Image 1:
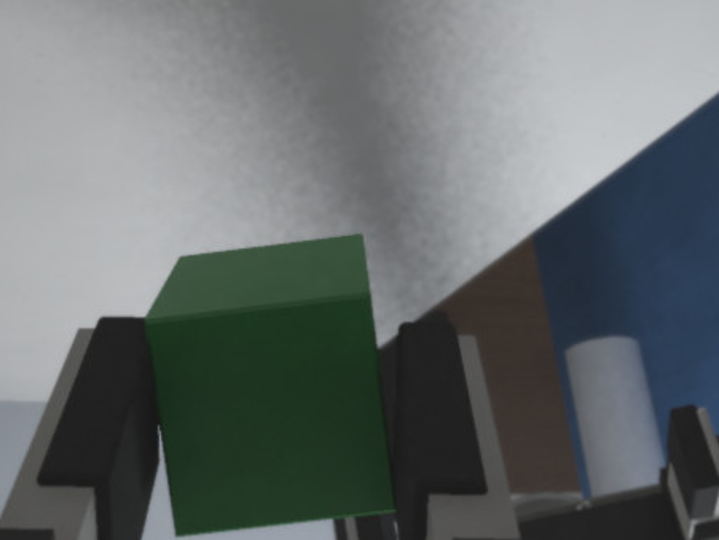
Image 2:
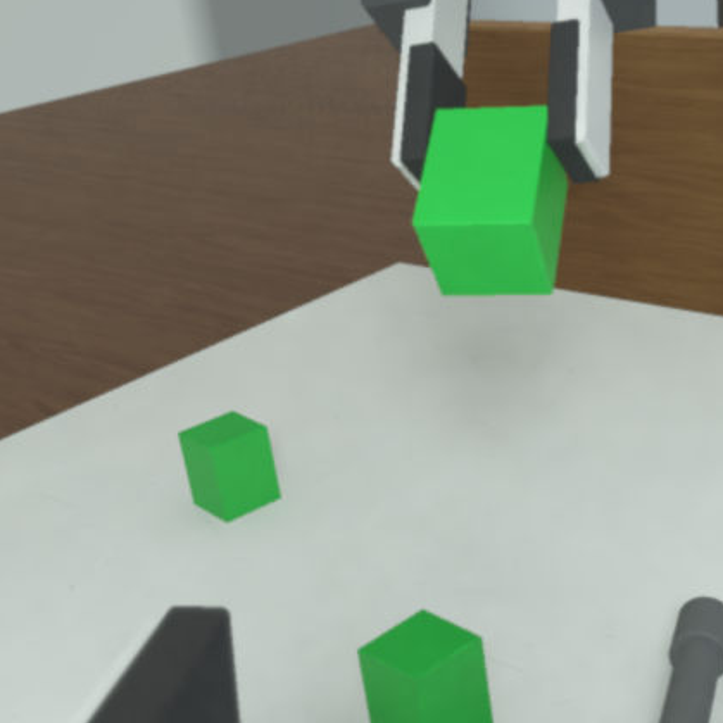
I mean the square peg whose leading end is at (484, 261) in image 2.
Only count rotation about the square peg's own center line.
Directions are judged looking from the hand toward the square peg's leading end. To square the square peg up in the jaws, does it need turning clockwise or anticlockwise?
Clockwise

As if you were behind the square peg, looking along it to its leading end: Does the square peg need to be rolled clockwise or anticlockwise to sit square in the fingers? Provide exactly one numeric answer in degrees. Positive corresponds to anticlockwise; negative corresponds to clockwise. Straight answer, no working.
-8
